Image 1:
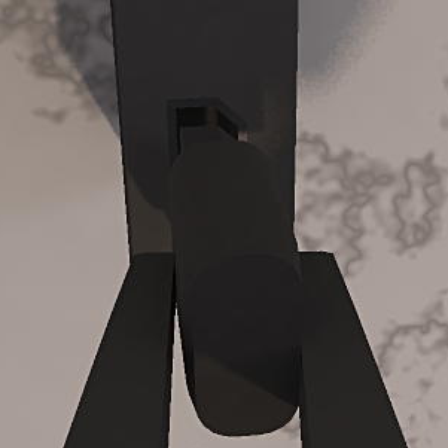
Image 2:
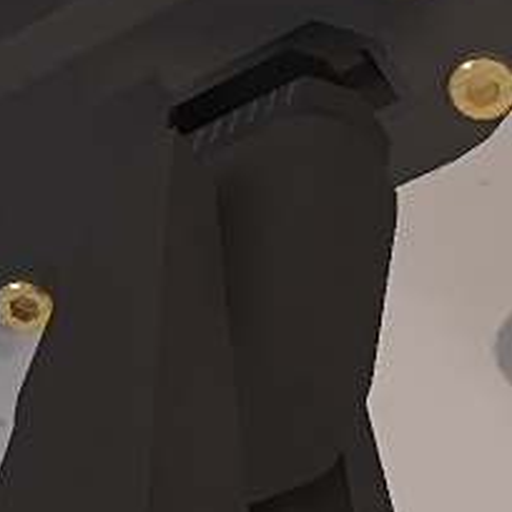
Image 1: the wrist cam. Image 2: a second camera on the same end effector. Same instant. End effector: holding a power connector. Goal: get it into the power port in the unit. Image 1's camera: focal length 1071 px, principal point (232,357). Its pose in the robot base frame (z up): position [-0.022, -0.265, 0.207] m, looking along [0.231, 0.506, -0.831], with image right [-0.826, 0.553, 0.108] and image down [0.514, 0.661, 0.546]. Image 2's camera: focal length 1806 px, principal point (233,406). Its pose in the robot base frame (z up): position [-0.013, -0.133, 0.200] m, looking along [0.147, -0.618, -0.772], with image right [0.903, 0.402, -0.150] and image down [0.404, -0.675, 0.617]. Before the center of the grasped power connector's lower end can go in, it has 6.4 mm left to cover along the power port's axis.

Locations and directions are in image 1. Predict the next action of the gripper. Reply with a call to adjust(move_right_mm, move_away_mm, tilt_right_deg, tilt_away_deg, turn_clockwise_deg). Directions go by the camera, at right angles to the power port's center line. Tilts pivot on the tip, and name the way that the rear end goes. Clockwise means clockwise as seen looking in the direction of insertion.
adjust(0.0, 0.0, 0, 0, 0)
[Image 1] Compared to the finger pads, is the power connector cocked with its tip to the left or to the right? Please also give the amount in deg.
Left, 6°
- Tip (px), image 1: (213,196)
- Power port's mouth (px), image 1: (208,176)
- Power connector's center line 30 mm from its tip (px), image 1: (238,310)
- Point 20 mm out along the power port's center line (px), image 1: (223,242)
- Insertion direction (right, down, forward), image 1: [-0.11, -0.55, 0.83]
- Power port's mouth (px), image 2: (267,112)
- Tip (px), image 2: (257,151)
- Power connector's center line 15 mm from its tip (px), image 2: (228,255)
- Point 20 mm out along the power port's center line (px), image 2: (231,244)
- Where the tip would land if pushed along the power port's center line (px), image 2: (268,112)
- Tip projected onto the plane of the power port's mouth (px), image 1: (208,177)
